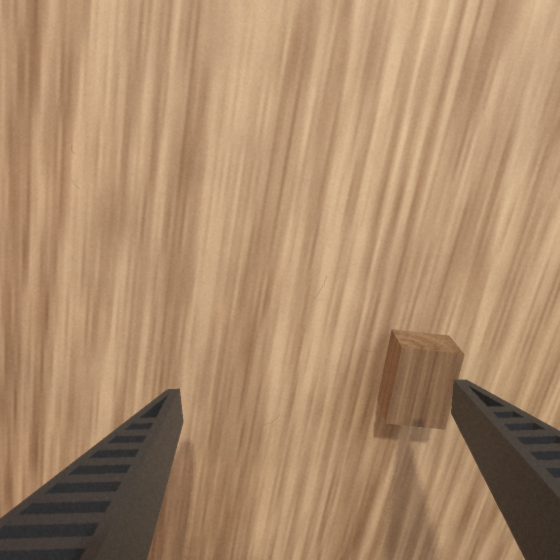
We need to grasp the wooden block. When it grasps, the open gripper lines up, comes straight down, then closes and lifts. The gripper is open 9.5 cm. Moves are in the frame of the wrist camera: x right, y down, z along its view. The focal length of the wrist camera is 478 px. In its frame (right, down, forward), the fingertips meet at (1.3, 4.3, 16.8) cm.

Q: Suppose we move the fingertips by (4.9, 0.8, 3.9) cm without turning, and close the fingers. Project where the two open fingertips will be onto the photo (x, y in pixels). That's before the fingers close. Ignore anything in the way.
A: (313, 400) and (533, 393)

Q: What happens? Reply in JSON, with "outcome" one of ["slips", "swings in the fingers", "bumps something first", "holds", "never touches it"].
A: {"outcome": "never touches it"}

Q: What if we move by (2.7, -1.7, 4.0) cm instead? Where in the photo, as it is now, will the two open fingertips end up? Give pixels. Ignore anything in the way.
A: (261, 342) and (480, 335)

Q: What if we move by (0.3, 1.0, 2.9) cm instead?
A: (204, 411) and (435, 403)

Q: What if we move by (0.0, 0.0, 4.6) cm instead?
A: (202, 378) and (415, 371)
